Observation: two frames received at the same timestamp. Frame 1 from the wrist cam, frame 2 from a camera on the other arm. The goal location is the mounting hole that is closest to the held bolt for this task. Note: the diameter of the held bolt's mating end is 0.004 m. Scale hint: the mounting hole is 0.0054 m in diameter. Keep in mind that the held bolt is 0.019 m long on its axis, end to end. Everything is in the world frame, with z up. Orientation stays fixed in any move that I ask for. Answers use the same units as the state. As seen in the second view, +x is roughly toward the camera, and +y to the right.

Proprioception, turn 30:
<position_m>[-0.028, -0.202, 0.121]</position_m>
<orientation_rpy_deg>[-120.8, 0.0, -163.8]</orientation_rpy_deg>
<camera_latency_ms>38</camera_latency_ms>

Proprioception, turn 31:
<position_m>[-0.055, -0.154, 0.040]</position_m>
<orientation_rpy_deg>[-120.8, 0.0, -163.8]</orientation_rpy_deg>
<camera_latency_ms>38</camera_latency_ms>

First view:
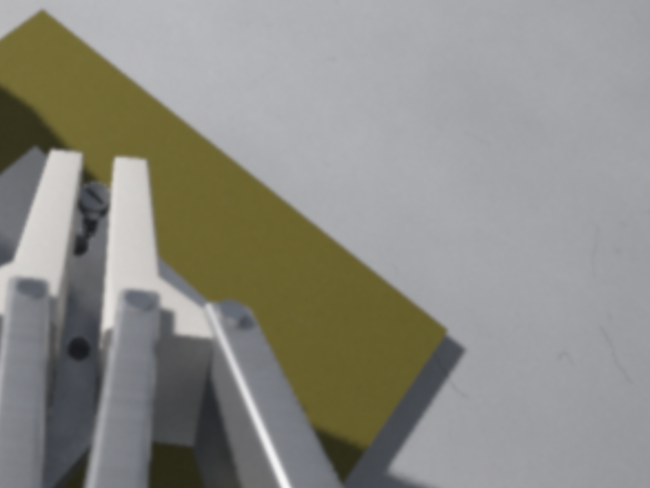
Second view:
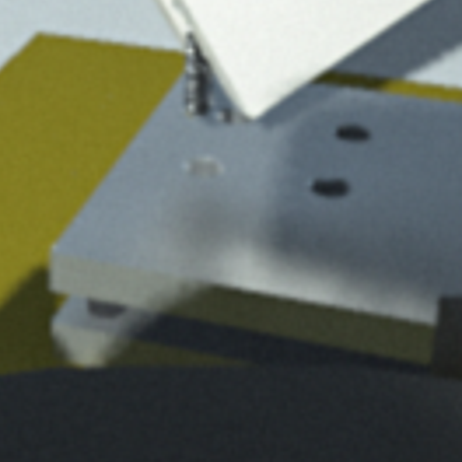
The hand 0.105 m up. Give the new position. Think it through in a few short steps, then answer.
Now at [-0.055, -0.154, 0.040]
Move by [0.000, 0.000, 0.105]
x: -0.055 + 0.000 = -0.055
y: -0.154 + 0.000 = -0.154
z: 0.040 + 0.105 = 0.145
Answer: [-0.055, -0.154, 0.145]
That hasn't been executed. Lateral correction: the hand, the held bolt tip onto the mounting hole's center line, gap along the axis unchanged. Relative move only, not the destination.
[0.002, 0.001, 0.000]
